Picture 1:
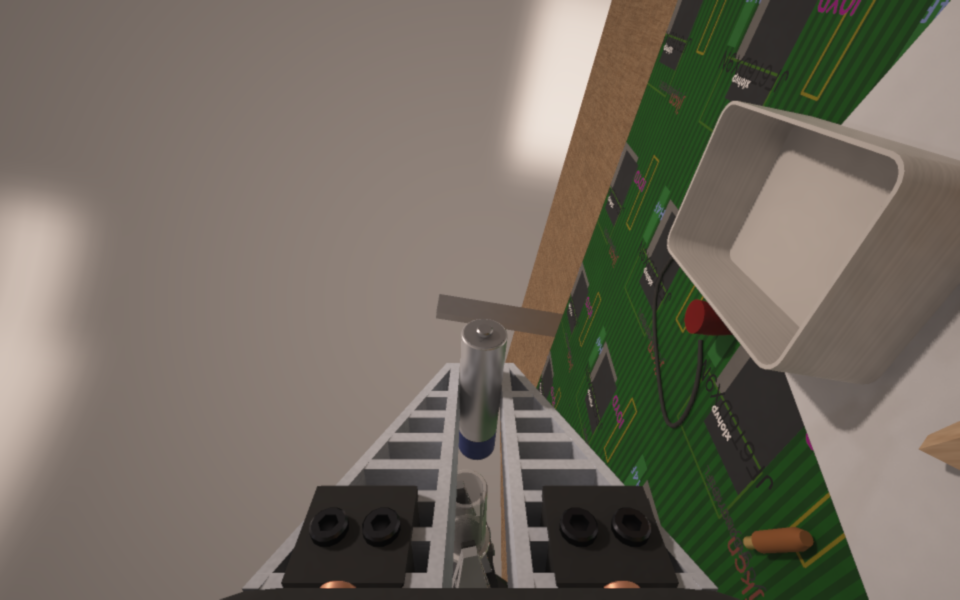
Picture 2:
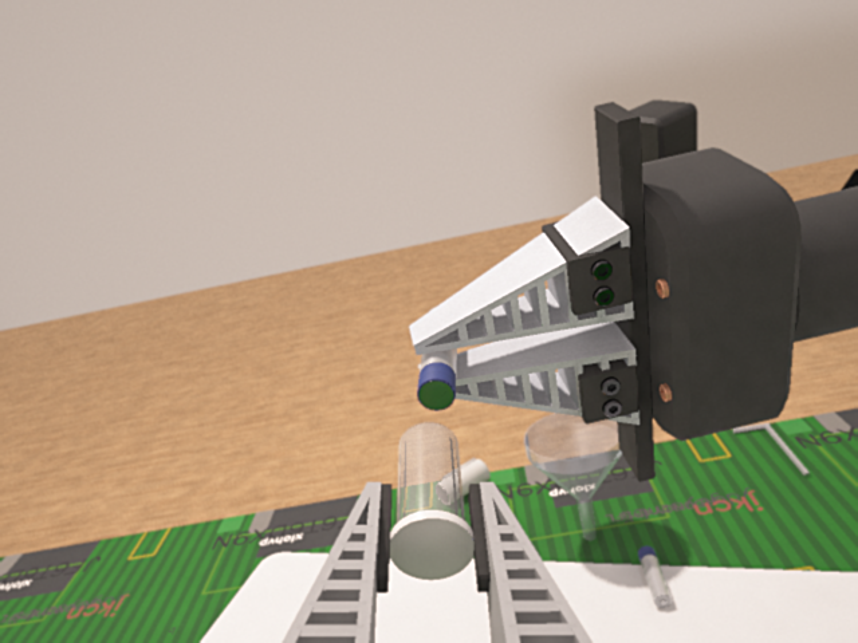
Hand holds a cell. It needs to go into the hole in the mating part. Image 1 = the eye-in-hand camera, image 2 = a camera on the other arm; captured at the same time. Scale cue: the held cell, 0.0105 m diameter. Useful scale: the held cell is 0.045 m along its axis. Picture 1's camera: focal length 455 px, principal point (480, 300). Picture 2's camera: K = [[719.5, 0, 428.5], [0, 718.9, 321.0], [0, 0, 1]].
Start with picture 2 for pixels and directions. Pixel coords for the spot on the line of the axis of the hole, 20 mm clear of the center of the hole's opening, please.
(427, 397)
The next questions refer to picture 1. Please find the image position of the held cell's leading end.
(476, 444)
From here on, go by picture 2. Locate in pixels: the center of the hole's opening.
(428, 445)
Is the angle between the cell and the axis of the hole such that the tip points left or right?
left
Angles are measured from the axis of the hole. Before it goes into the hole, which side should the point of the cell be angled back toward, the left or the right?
It should be angled back toward the right.
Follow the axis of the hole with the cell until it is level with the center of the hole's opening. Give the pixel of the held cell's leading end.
(439, 454)
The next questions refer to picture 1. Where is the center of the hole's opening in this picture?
(465, 488)
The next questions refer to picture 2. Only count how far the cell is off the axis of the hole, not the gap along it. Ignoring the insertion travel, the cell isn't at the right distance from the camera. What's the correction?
Bring it closer to the camera.
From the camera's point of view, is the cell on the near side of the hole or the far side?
The far side.
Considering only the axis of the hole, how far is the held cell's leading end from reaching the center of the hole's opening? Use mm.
24.8 mm
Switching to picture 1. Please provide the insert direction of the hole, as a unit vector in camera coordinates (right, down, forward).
[-0.02, 0.82, 0.58]
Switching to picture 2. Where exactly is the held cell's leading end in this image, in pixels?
(436, 395)
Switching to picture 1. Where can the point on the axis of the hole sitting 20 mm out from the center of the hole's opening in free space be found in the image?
(465, 449)
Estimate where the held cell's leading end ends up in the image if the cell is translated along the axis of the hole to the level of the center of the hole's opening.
(475, 493)
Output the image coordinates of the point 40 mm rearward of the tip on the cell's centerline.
(483, 345)
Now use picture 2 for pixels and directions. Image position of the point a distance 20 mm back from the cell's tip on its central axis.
(439, 358)
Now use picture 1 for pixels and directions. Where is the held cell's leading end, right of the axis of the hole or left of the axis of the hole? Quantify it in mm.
right, 3.2 mm
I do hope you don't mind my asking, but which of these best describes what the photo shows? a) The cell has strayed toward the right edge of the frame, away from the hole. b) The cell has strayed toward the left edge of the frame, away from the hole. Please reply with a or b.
a
